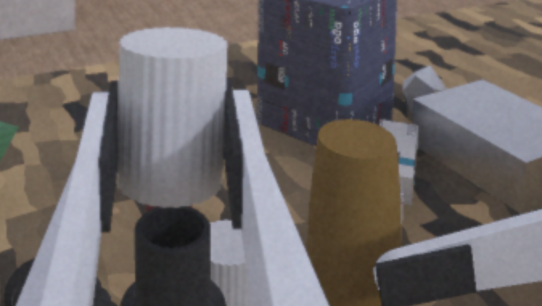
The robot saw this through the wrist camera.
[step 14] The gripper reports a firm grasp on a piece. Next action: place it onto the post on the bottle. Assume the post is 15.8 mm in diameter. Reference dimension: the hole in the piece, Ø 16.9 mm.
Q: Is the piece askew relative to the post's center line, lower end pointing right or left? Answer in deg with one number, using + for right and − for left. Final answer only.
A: -2
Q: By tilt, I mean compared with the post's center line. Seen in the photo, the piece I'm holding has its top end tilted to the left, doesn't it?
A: No
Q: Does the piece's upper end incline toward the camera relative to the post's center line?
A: no
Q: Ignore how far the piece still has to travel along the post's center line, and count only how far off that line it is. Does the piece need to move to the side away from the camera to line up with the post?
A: Yes
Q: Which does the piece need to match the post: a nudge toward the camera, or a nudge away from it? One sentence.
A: It needs a nudge away from the camera.
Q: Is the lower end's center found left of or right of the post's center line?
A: left
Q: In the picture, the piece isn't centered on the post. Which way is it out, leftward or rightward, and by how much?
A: Leftward, 0.6 mm
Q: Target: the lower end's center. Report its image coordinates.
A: (169, 179)
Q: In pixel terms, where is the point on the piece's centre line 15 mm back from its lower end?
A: (171, 106)
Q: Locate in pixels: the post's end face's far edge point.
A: (172, 203)
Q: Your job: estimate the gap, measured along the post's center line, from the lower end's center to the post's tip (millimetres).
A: 11.4 mm
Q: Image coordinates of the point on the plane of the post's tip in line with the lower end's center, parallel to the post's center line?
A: (169, 231)
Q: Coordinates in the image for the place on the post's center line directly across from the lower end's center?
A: (172, 175)
